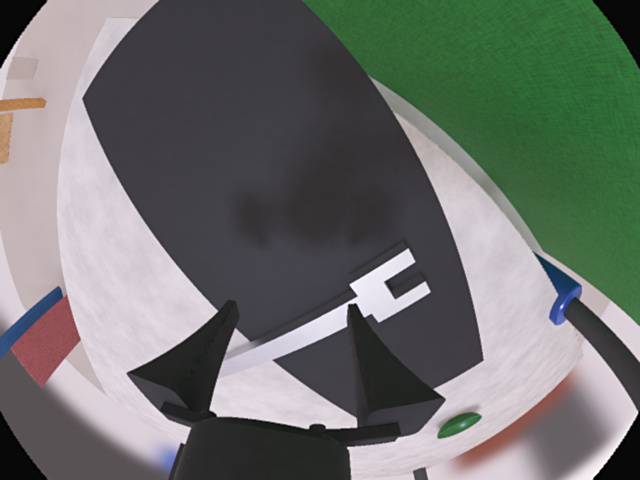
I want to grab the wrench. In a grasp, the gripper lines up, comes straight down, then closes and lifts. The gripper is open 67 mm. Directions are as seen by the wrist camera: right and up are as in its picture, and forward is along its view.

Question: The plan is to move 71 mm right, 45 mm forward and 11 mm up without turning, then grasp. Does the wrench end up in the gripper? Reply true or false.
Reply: false

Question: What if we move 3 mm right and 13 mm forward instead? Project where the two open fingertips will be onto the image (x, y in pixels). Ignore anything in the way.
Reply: (248, 303) and (349, 305)

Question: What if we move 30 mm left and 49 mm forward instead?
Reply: (225, 290) and (303, 293)
